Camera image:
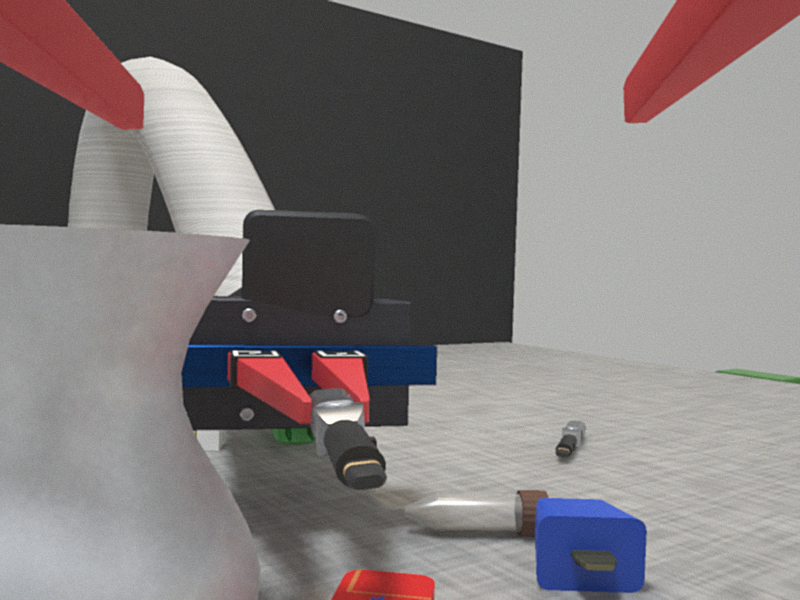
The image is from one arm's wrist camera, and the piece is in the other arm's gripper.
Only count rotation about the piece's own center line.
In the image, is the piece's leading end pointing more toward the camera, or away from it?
toward

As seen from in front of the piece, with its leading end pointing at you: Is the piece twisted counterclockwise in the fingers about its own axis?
yes

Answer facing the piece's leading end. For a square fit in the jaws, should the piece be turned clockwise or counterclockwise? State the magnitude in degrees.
5.6° clockwise
